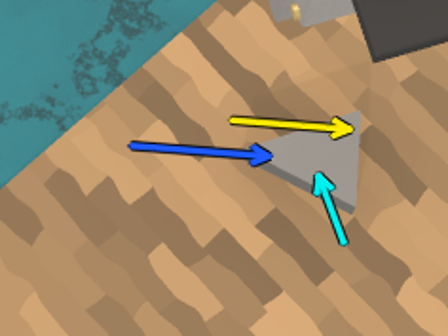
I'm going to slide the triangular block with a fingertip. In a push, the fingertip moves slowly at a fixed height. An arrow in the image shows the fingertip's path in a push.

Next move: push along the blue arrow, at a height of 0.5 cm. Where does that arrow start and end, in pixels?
From (132, 145) to (268, 156)

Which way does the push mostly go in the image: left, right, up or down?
right

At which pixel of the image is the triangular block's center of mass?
(318, 159)

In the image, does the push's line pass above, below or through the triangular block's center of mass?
Through it

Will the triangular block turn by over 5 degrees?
No.
